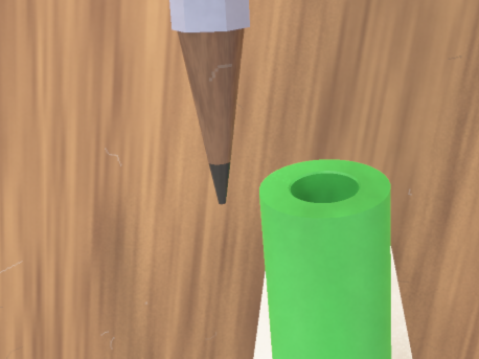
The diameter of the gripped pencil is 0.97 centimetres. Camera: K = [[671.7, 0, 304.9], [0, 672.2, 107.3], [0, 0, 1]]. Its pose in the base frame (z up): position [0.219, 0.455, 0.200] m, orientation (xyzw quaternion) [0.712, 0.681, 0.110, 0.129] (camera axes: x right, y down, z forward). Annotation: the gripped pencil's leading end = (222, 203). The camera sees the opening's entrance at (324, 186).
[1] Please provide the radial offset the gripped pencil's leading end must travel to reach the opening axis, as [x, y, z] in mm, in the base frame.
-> [0.0, 13.4, -20.2]
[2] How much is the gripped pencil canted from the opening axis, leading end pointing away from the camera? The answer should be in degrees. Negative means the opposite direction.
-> -7
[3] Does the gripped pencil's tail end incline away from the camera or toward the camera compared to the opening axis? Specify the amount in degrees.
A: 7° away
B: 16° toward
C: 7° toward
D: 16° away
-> A
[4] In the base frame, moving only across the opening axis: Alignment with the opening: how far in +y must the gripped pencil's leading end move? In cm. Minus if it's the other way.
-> 1.3
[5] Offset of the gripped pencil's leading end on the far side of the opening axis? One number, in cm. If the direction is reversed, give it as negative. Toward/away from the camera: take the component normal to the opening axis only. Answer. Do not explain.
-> -1.9
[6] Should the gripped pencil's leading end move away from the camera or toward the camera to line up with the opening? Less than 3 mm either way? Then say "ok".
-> away
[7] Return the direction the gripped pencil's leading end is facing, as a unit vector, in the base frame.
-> [0.99, -0.01, 0.12]
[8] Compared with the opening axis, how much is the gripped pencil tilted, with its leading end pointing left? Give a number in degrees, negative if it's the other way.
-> 1
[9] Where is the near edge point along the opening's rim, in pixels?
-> (328, 202)
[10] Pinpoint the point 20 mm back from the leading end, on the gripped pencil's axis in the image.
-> (212, 52)
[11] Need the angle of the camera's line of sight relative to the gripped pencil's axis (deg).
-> 70°
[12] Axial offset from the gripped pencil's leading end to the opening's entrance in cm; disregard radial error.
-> 0.8 cm
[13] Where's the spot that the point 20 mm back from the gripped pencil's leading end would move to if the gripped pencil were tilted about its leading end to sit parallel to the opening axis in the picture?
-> (207, 56)
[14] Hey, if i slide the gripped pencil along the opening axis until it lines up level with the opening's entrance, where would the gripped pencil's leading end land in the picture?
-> (227, 255)
